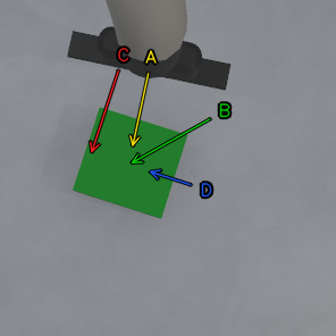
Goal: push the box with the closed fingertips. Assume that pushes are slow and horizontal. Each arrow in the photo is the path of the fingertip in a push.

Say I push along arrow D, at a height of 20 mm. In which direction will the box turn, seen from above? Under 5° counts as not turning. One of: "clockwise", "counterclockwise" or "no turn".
no turn
